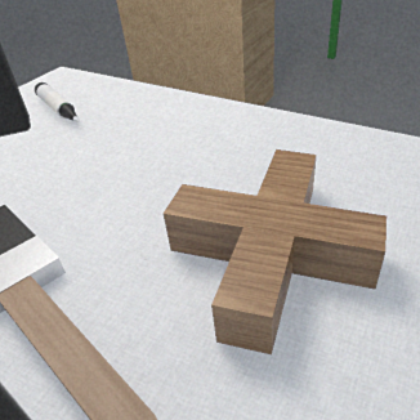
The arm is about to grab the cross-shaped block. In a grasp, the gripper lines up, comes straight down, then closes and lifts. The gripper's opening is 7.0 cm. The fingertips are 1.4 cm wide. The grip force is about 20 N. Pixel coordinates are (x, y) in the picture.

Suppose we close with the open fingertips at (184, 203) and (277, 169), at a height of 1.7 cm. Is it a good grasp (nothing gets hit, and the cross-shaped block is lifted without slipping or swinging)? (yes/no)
no
